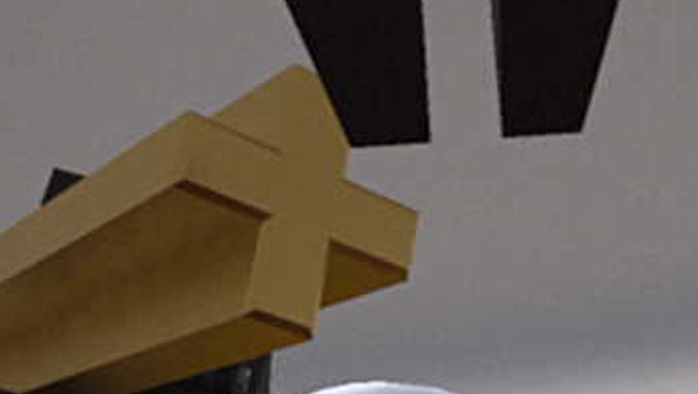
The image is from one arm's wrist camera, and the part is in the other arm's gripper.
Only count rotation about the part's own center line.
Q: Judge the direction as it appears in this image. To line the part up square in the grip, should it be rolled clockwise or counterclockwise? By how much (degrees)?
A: Clockwise, 5 degrees
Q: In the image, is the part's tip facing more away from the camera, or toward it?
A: Toward
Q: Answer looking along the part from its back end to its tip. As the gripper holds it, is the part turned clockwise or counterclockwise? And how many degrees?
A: Clockwise, 5 degrees
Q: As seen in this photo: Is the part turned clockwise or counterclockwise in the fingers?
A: Counterclockwise
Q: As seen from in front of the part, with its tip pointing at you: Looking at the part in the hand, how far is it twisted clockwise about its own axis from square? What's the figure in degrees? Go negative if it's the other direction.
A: -5
